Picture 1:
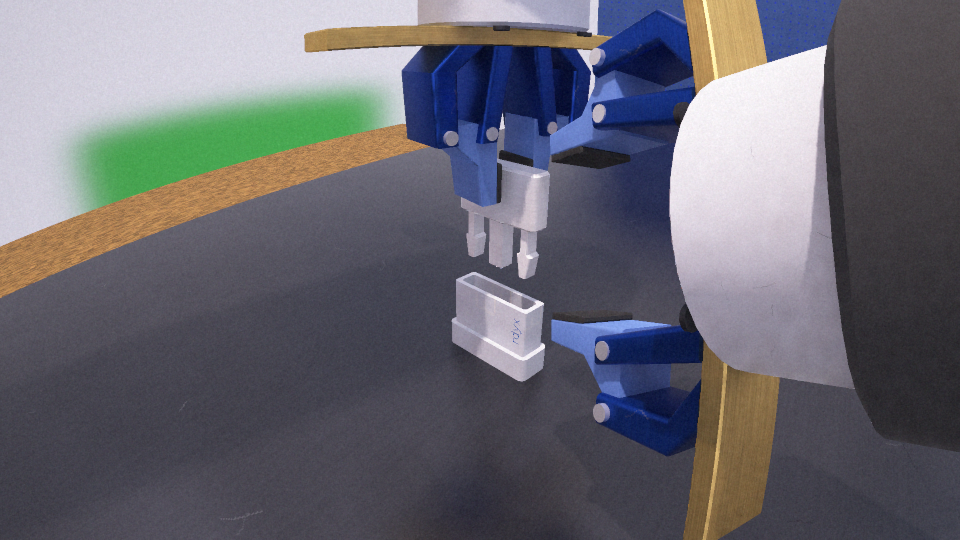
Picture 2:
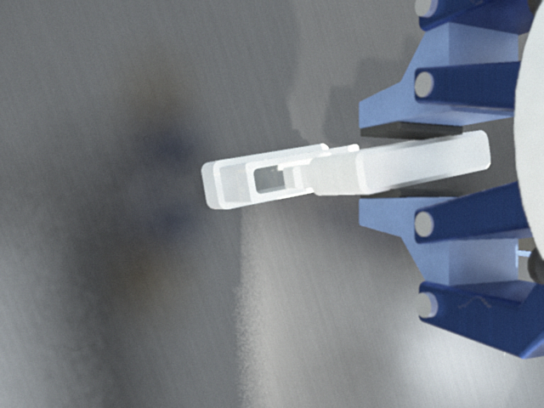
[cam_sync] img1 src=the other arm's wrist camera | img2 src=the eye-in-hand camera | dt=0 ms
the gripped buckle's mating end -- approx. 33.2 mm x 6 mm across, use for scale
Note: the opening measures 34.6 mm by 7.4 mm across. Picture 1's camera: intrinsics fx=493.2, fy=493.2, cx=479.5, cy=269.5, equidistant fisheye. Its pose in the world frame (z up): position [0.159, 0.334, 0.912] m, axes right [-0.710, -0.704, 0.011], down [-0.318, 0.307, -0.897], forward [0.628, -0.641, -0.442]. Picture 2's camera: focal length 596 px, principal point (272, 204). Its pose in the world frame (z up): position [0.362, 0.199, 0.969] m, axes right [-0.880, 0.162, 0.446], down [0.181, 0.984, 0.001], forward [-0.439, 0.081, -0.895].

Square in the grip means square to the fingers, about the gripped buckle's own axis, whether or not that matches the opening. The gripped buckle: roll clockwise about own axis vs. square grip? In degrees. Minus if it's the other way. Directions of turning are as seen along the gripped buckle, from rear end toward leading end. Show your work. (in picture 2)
Across its leading end, its midline runs from (329, 159) to (332, 180)
Square in the fingers, that would run from (331, 158) to (331, 180)
So it's rolled about 10° counterclockwise
So: -10

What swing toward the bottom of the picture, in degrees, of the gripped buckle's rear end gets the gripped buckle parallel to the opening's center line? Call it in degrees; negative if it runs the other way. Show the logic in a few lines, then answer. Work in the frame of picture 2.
Leading end at (331, 169)
30 mm back along its center line: (400, 163)
If it were straight, that would be at (400, 163)
The difference has a component of 0.1 px toward the top of the picture
At about 4.34 px/mm, that's 0.1 / 4.34 = 0.0 mm
Its rear end leans asin(0.0 / 30) = 0° that way
So: 0

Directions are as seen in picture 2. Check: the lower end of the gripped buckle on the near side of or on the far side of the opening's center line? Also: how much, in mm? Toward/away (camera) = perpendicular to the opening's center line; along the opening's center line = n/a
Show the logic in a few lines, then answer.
Picture 2: leading end at (331, 169), opening at (307, 172)
Picture 1: leading end at (500, 264), opening at (498, 291)
Let g be the gap along the axis, d the offset away from picture 2's camera, and s the offset downward in picture 2
s ≈ -0.1 mm
In picture 2 it looks 6.7 mm out along the axis: 0.5 g + 0.87 d = 6.7
In picture 1 it looks 10.4 mm out along the axis: 0.88 g - 0.35 d - 0.33 s = 10.4
Solving: g = 12.1 mm, d = 0.8 mm
So: 0.8 mm to the far side
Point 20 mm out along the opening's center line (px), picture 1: (499, 245)
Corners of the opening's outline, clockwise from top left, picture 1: (461, 279), (474, 274), (537, 303), (525, 310)
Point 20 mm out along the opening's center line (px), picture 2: (345, 168)
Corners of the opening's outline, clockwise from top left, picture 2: (252, 169), (353, 151), (357, 175), (256, 195)
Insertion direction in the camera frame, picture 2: [-0.45, 0.00, 0.89]
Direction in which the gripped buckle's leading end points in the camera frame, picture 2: [-0.45, 0.00, 0.89]
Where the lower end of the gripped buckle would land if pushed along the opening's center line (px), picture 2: (309, 171)
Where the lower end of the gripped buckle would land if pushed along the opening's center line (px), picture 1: (499, 291)

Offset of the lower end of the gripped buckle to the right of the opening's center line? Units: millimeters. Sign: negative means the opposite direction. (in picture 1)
0.5
